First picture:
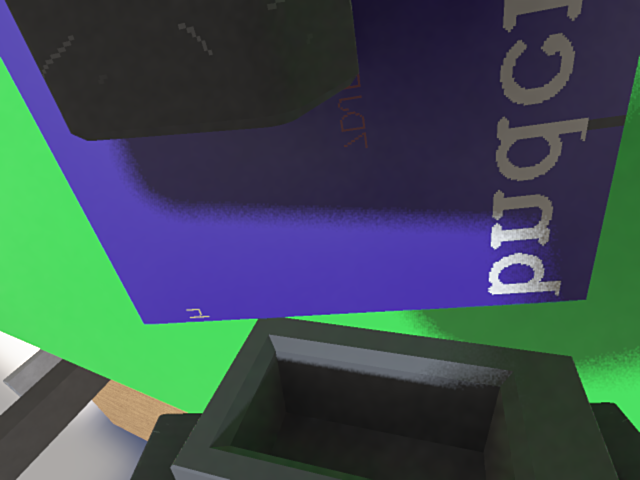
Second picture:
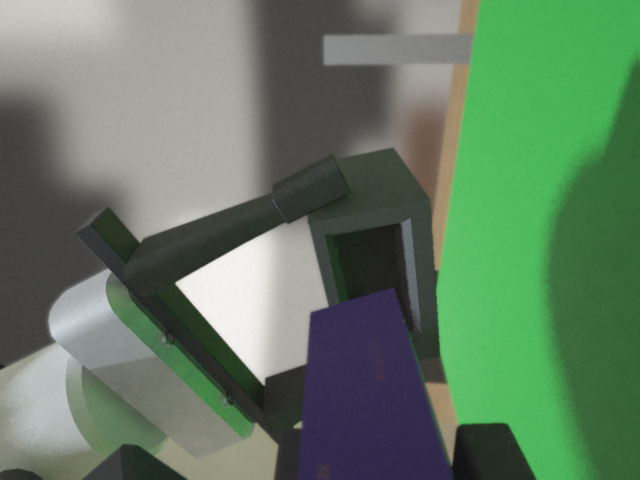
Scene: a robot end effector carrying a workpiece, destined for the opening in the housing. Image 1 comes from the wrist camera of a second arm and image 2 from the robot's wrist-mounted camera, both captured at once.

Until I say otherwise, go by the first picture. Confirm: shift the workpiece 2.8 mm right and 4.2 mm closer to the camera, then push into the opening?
Not yet. That move goes the wrong way. Tilt the workpiece's rear end 6° right, pivoting on its leading end. Turn it 8° clockwise, as seen from its rear end. Shift the workpiece 2.8 mm right and 4.2 mm farther from the camera. Then push it straight in.
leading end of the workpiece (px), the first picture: (347, 261)
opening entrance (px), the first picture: (371, 406)
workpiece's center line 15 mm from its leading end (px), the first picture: (325, 125)
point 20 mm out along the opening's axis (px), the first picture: (371, 309)
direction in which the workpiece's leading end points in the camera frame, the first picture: [0.17, 0.85, 0.49]
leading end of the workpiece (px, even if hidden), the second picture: (377, 366)
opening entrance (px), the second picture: (377, 290)
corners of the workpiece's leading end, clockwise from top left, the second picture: (314, 311), (391, 289), (432, 415), (366, 430)
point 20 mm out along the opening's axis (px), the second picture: (389, 337)
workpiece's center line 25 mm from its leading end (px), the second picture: (394, 470)
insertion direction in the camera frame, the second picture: [-0.03, -0.49, 0.87]
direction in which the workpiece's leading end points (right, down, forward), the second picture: [0.02, -0.40, 0.92]
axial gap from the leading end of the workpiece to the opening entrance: 30.3 mm
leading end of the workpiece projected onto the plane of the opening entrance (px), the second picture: (361, 288)
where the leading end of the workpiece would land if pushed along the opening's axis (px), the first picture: (353, 430)
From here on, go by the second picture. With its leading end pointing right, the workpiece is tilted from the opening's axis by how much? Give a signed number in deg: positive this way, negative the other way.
1
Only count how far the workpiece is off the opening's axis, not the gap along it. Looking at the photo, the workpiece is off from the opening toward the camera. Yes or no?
Yes
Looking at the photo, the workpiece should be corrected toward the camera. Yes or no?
No
